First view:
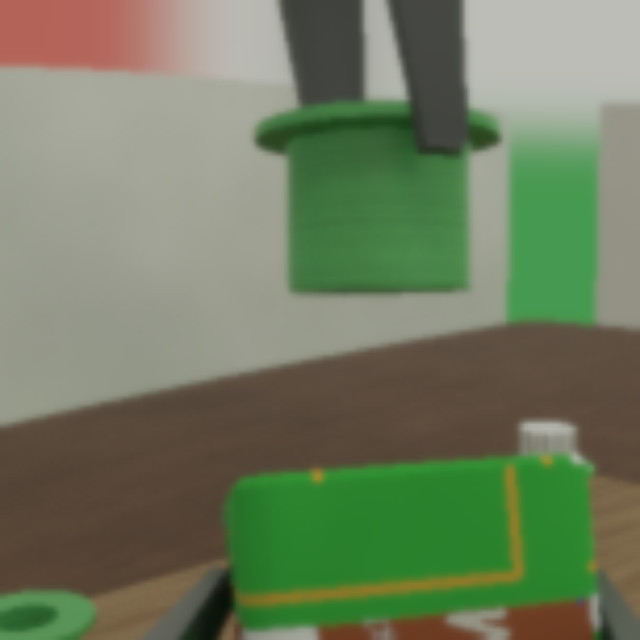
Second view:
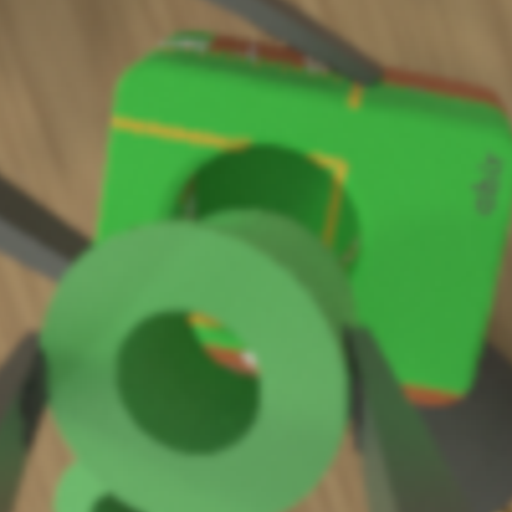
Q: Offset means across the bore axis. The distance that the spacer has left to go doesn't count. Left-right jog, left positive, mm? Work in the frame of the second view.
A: 2.1 mm
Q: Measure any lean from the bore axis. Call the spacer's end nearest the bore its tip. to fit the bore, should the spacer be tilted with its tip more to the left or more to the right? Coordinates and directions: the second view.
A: left
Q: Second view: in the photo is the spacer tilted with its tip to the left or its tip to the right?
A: right
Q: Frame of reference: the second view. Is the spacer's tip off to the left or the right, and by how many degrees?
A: The right, 11°
